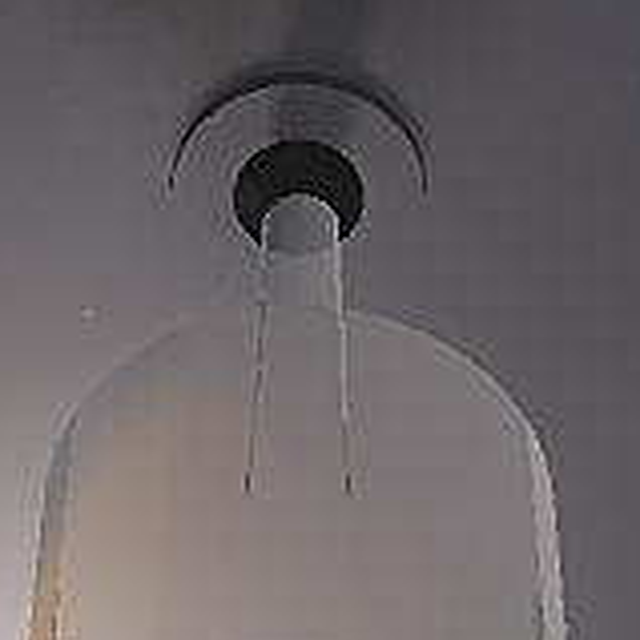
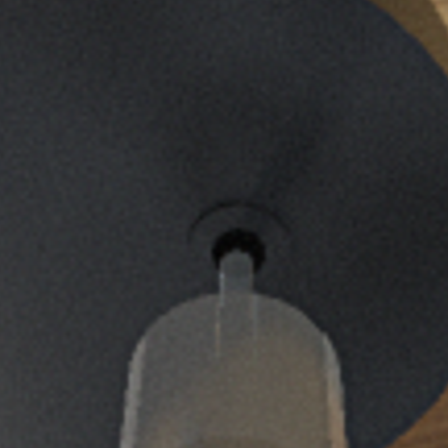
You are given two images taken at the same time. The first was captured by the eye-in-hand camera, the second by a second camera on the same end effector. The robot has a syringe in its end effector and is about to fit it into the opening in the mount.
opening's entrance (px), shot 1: [298, 197]
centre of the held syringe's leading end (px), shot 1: [300, 228]
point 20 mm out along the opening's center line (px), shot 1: [295, 427]
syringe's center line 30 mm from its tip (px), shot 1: [297, 600]
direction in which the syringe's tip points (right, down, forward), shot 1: [0.01, -0.64, 0.77]
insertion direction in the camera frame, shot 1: [0.02, -0.64, 0.77]
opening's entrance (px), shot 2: [238, 253]
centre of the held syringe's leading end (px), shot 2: [237, 264]
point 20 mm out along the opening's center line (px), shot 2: [237, 345]
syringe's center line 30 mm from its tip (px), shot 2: [234, 414]
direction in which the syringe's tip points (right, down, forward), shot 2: [0.02, -0.63, 0.78]
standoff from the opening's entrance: 2.8 mm
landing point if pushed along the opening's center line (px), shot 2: [237, 253]
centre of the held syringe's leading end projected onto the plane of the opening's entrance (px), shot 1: [300, 199]
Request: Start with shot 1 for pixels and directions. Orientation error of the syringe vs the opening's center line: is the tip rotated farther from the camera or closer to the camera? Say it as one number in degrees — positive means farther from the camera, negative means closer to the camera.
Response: 0
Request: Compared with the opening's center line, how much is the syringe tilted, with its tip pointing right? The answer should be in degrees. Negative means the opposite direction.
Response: 0
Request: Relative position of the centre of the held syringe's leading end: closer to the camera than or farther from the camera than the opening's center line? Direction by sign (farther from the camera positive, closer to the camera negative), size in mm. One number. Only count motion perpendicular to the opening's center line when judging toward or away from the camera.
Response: +0.1
